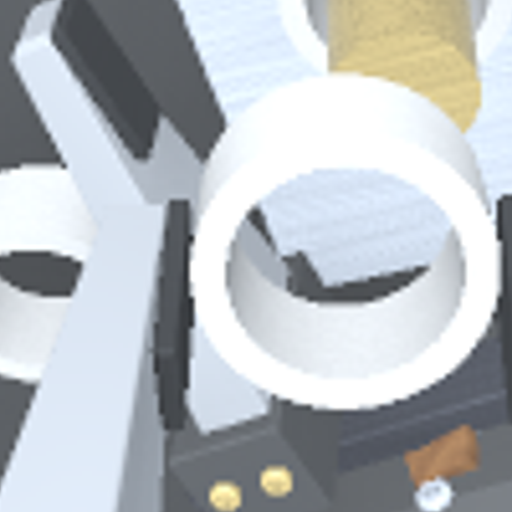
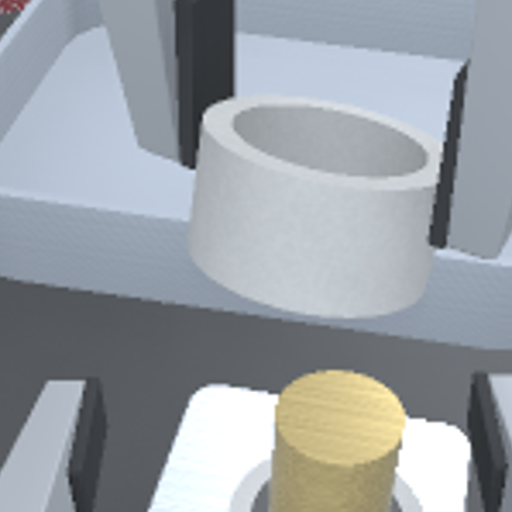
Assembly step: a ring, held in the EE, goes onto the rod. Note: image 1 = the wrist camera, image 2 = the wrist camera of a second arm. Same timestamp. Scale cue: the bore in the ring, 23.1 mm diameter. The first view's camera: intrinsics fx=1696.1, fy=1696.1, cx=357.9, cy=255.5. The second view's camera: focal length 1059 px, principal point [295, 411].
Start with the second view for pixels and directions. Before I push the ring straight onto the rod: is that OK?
No. Swing the ring's rear end 5° left and 13° to the near side, pivoting on its leading end. Shift the ring 6.2 mm right and 4.2 mm to the near side. Then push it straight on.
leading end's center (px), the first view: [342, 208]
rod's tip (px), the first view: [404, 98]
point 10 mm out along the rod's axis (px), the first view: [407, 150]
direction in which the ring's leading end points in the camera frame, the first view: [-0.03, -0.45, 0.89]
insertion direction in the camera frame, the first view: [-0.02, -0.65, 0.76]
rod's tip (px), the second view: [340, 415]
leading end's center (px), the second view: [307, 260]
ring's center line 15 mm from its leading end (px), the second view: [330, 142]
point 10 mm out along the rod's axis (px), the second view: [347, 360]
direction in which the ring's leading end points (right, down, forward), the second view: [-0.17, 0.83, 0.53]
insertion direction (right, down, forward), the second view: [-0.06, 0.71, 0.71]
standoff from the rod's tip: 22.0 mm
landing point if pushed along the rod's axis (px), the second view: [296, 389]
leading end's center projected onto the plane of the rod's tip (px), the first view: [340, 87]
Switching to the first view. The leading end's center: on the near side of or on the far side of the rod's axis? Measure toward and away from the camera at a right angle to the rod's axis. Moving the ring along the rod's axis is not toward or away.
near side
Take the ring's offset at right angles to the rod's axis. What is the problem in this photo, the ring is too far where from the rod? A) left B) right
A
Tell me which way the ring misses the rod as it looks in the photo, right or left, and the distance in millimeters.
Left, 7.2 millimeters
